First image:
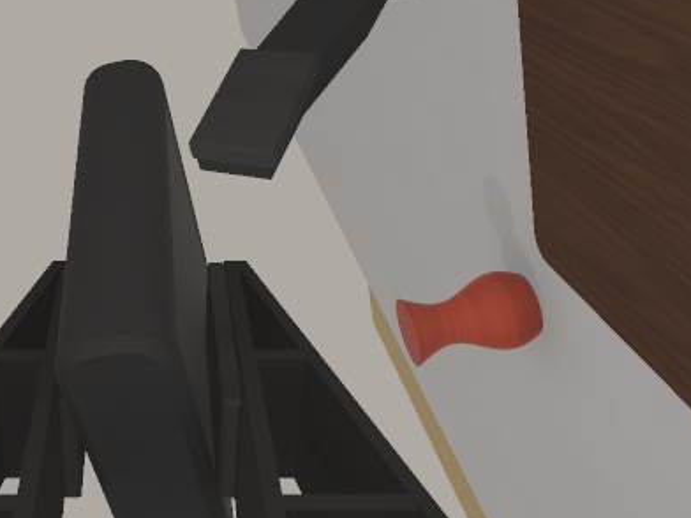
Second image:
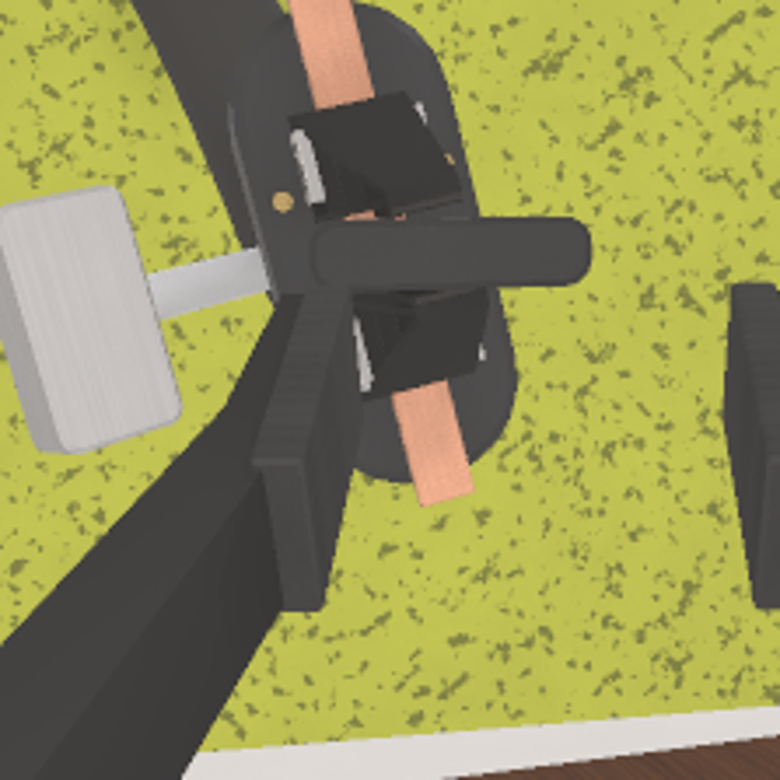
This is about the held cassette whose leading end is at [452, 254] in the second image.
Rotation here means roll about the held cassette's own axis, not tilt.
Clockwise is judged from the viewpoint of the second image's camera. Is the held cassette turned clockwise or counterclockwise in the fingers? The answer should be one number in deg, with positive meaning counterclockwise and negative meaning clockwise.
-12
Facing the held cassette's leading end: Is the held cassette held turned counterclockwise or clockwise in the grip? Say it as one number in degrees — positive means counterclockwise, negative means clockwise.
-12
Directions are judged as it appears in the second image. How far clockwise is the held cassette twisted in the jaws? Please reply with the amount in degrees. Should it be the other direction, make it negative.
+12
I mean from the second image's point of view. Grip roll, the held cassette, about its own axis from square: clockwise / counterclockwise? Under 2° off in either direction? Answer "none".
Clockwise
